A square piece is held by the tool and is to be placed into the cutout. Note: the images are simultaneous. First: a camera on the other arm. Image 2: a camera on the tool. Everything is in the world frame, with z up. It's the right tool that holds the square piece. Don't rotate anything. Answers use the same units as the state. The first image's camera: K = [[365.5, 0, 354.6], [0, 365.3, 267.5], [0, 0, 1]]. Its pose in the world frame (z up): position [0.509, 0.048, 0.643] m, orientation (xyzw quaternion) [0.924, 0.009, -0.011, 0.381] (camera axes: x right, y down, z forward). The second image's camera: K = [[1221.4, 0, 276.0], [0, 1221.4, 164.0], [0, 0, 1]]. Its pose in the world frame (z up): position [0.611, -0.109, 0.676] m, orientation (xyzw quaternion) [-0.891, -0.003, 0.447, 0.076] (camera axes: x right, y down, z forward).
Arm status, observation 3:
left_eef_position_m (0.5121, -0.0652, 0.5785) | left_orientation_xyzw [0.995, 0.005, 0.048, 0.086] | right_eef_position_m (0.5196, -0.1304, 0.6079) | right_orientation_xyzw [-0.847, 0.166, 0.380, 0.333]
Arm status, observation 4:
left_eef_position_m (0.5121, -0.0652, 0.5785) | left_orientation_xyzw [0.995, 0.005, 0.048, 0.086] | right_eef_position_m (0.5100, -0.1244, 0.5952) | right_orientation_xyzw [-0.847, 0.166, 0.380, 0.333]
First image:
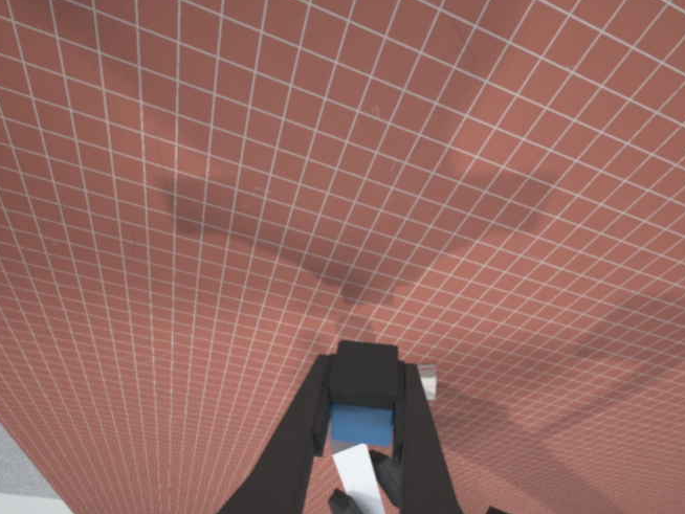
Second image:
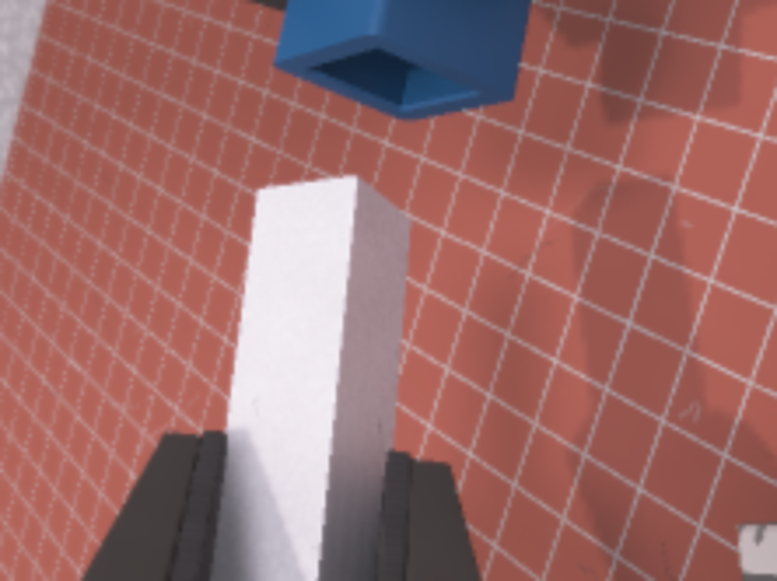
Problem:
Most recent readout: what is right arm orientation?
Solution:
[-0.847, 0.166, 0.380, 0.333]

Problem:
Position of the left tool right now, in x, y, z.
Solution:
(0.5121, -0.0652, 0.5785)

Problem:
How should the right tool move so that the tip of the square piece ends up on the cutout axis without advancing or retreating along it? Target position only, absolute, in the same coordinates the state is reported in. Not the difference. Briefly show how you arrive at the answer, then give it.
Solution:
Now at (0.5100, -0.1244, 0.5952)
Move by (0.0068, 0.0002, 0.0014)
x: 0.5100 + 0.0068 = 0.5168
y: -0.1244 + 0.0002 = -0.1242
z: 0.5952 + 0.0014 = 0.5966
Final answer: (0.5168, -0.1242, 0.5966)
